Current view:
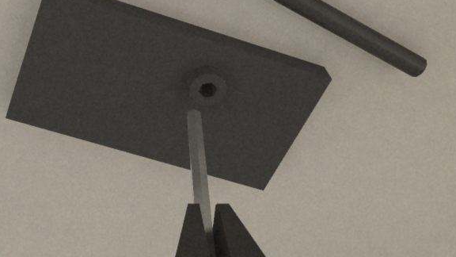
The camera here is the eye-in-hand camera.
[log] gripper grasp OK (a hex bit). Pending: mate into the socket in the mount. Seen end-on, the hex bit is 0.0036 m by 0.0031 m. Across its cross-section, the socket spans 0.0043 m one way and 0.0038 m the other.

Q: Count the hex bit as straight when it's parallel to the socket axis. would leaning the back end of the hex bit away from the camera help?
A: no

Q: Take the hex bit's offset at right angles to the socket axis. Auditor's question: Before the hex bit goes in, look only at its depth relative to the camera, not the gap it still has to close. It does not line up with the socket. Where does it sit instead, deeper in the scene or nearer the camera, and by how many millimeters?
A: Deeper in the scene, 5.3 mm

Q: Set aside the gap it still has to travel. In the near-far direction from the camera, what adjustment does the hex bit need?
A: Move it nearer the camera.

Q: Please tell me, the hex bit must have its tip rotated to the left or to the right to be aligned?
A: To the left.

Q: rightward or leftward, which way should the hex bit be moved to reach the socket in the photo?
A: rightward

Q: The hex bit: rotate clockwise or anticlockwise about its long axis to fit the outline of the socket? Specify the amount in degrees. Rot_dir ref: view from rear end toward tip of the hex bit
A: clockwise, 18.8°

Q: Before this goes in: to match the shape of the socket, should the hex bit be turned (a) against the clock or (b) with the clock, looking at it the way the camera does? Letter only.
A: b

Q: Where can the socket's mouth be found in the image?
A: (207, 91)

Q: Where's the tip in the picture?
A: (193, 114)

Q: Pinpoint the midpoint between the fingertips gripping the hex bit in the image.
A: (203, 229)

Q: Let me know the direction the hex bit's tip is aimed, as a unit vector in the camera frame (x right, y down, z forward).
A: [0.06, -0.57, 0.82]

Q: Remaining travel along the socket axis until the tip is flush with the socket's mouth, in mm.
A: 0.3 mm

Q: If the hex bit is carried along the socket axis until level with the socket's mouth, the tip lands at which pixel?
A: (193, 113)
